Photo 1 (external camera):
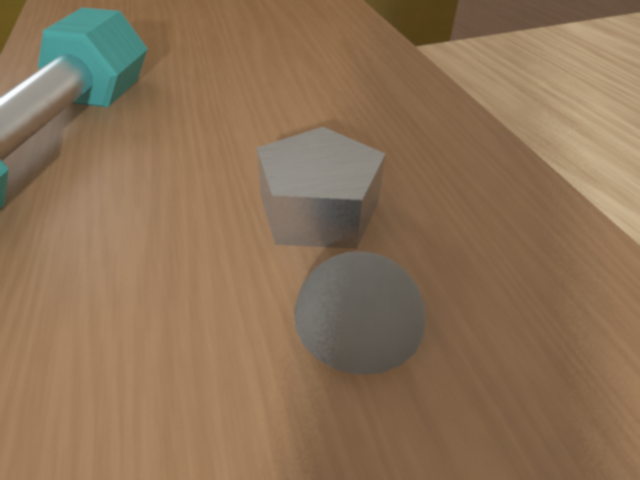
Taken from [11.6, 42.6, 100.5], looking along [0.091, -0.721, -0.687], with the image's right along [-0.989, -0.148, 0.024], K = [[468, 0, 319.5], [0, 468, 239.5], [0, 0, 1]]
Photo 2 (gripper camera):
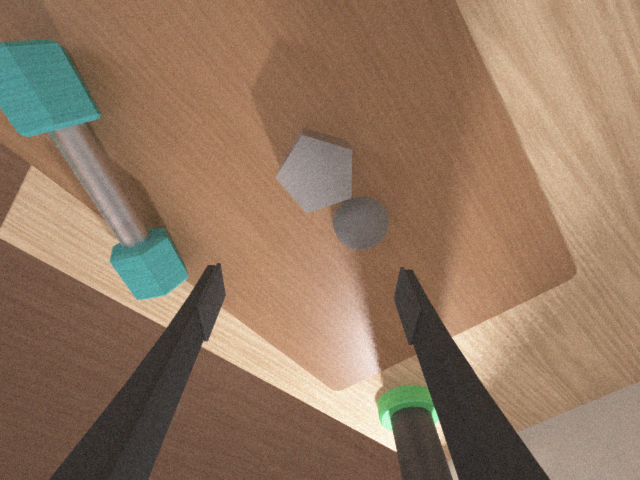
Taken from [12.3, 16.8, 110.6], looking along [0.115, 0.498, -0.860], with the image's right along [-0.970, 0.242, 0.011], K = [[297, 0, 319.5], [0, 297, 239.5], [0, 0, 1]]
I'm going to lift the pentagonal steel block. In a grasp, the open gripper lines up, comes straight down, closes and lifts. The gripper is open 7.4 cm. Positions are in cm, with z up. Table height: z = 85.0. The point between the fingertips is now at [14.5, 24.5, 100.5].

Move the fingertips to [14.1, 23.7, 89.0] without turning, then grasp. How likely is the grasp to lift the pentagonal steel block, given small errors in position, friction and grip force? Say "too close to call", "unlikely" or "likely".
unlikely
